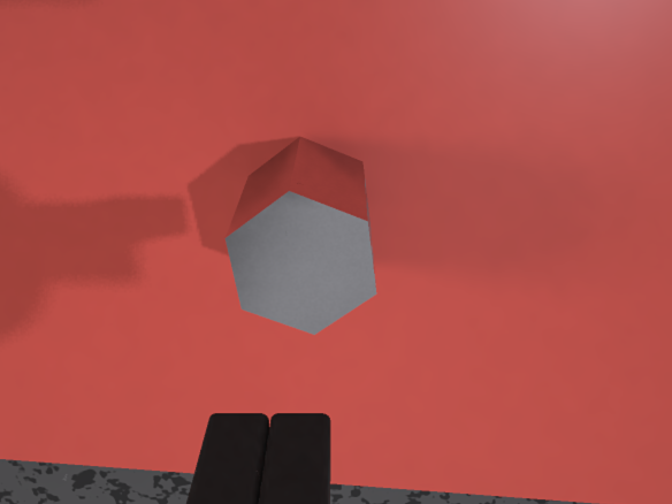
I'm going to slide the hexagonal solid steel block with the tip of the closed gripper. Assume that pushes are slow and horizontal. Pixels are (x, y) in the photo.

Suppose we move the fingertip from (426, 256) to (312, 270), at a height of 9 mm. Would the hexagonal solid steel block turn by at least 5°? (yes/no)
yes
